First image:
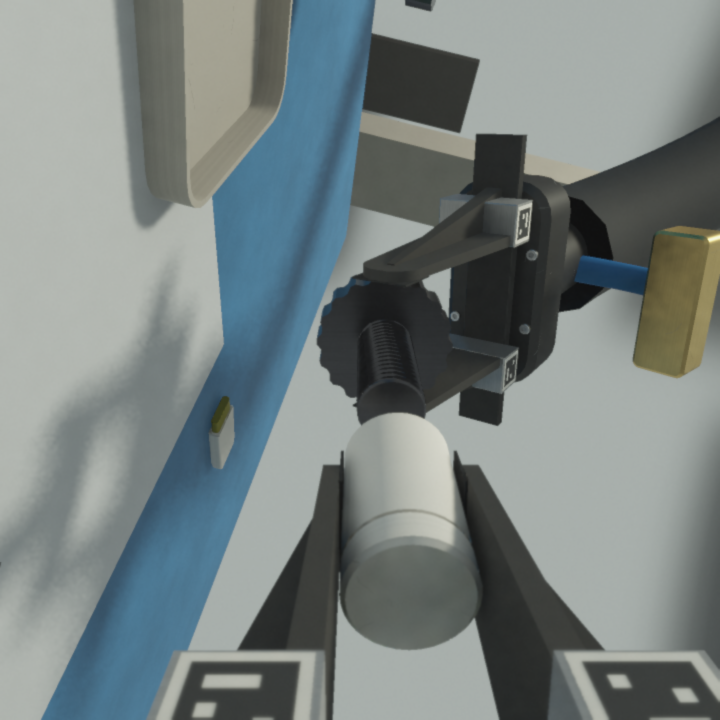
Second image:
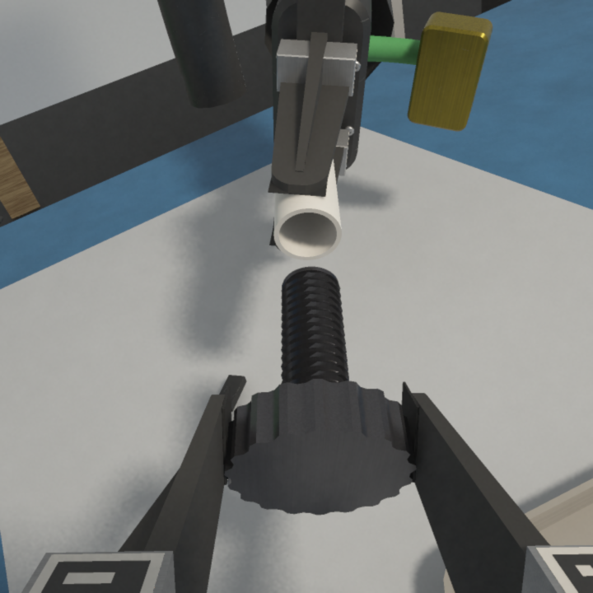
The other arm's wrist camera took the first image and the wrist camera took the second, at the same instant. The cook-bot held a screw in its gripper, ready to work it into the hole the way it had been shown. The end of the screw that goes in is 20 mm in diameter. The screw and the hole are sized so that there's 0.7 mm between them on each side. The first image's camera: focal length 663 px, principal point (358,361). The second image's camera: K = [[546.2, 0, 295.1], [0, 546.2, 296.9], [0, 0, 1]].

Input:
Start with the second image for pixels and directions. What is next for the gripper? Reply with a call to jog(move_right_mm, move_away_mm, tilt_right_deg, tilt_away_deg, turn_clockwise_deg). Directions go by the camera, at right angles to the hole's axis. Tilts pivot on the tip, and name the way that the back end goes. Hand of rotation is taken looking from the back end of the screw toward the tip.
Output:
jog(0.0, 0.0, 0, 0, 0)
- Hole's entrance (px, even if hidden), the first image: (396,459)
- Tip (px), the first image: (391,412)
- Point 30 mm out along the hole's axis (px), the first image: (391,405)
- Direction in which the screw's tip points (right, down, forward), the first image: [0.00, 0.37, -0.93]
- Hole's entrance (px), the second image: (307,235)
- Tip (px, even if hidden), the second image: (310,285)
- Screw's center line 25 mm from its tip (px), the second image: (313,344)
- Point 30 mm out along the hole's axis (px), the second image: (310,294)
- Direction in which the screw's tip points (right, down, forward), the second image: [-0.02, -0.73, 0.68]
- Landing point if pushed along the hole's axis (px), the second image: (307,235)
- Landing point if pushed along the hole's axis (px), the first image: (396,459)
